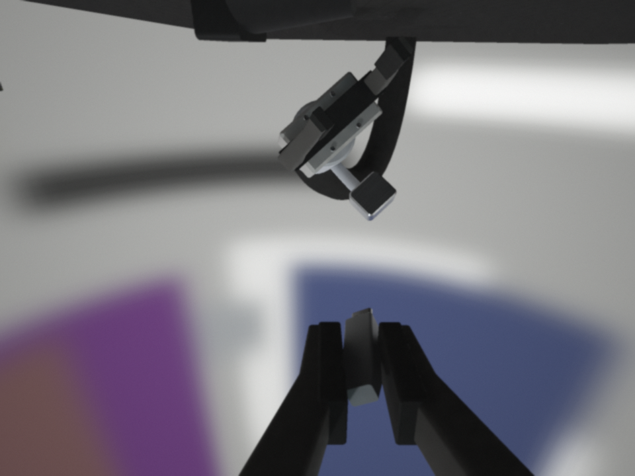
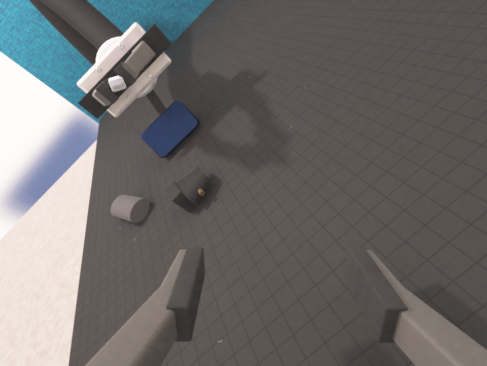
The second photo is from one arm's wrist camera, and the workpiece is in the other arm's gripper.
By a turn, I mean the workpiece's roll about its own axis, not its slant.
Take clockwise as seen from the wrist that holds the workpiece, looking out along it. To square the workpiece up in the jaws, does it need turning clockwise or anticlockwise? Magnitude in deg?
26° clockwise
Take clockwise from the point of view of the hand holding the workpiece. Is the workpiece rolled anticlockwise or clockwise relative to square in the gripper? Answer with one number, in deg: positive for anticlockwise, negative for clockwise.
26
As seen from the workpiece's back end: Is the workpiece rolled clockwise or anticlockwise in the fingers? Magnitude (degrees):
26° anticlockwise
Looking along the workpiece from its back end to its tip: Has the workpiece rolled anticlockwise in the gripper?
Yes
